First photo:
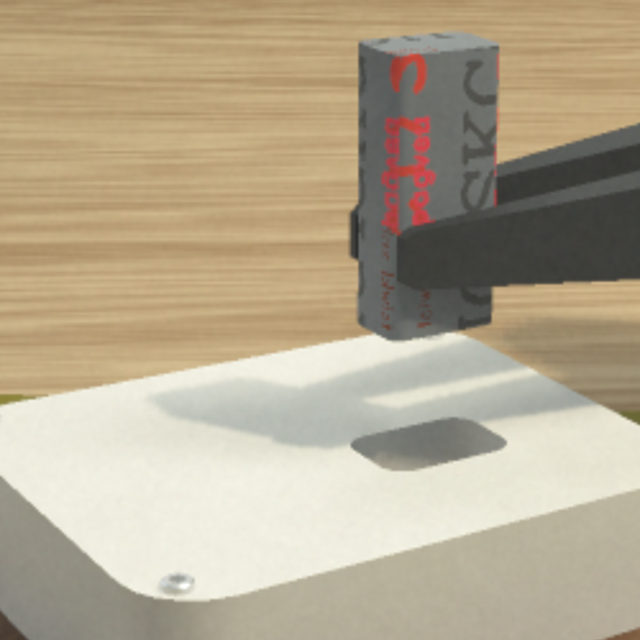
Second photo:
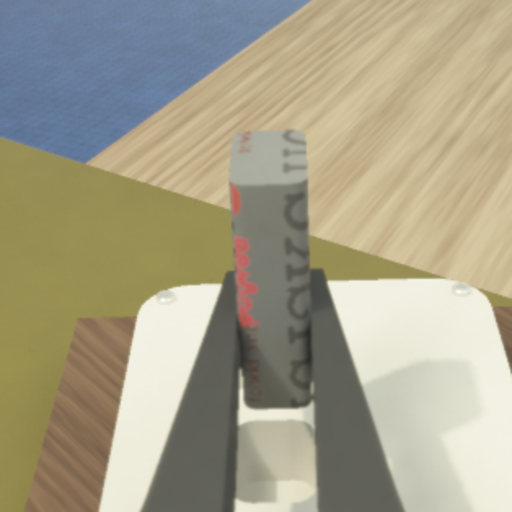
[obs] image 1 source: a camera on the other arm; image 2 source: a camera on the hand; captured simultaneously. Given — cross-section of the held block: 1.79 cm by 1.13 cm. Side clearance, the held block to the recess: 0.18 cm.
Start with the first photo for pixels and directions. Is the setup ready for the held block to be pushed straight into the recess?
Yes. It's lined up and straight, so push it straight in.
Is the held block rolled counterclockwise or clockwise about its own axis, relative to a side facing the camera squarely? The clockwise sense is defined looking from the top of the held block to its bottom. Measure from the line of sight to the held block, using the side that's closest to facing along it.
Counterclockwise
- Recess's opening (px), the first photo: (429, 443)
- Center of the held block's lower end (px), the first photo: (425, 322)
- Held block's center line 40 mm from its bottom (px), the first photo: (429, 48)
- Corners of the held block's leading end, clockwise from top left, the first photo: (351, 321), (455, 302), (497, 323), (392, 343)
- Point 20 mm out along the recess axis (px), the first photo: (431, 315)
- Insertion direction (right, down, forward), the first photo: [-0.04, 0.94, 0.34]
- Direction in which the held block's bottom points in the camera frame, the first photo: [-0.04, 0.94, 0.34]
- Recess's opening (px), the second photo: (273, 459)
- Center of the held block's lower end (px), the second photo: (278, 375)
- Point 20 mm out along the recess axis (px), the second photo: (269, 369)
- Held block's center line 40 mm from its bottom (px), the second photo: (268, 161)
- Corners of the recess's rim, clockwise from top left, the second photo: (233, 420), (313, 418), (317, 502), (228, 504)
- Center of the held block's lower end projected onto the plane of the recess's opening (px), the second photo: (281, 458)
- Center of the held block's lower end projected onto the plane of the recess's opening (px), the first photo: (423, 440)
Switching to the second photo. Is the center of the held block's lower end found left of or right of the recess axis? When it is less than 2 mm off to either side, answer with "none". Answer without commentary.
none
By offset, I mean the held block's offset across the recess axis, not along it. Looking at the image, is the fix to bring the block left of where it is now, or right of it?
The fix is to bring it left.
